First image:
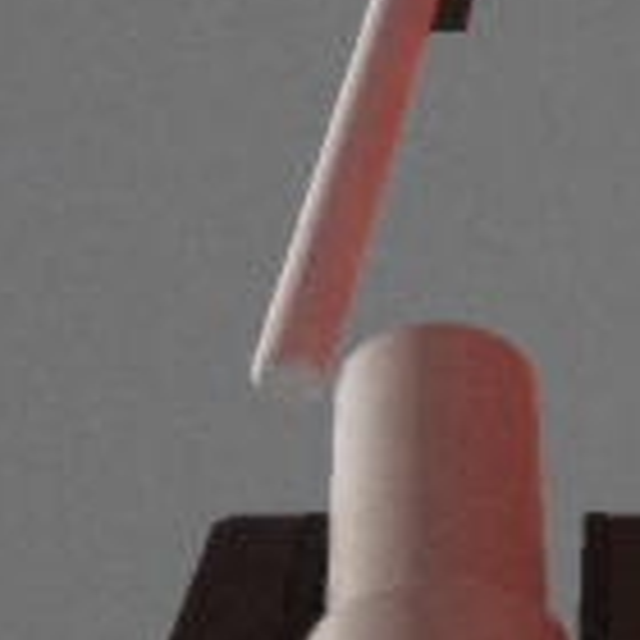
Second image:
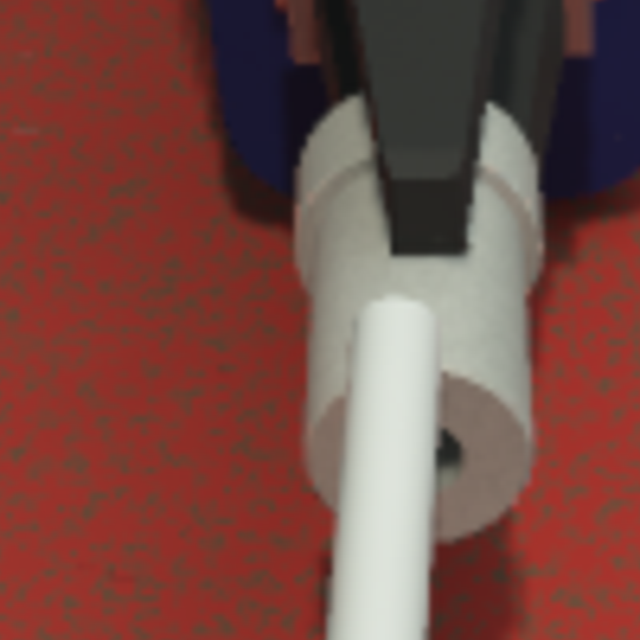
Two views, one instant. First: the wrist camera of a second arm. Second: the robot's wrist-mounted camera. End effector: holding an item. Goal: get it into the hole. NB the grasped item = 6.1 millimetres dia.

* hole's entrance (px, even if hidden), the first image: (437, 387)
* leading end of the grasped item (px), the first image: (286, 384)
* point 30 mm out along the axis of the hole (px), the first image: (436, 144)
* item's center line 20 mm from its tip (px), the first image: (341, 206)
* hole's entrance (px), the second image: (419, 458)
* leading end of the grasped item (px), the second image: (397, 323)
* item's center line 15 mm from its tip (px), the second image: (386, 495)
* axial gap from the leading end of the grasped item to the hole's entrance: 0.8 mm
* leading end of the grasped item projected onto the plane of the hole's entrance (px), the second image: (397, 316)
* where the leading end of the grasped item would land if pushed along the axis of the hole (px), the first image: (285, 392)
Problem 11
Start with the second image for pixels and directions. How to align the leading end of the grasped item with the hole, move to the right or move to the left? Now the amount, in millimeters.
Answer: right, 1.5 mm
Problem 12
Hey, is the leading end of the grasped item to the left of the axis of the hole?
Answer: yes
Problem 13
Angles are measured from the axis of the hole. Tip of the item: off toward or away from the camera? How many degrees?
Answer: Toward, 11°
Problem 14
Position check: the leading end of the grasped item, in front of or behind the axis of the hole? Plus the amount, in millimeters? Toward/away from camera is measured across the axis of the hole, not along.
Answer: in front, 12.0 mm
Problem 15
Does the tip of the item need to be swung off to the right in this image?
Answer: No.
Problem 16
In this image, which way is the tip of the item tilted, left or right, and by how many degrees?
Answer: Right, 3 degrees
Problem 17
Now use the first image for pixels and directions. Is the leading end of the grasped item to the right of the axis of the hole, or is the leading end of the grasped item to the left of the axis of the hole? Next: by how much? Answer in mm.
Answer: left, 12.1 mm
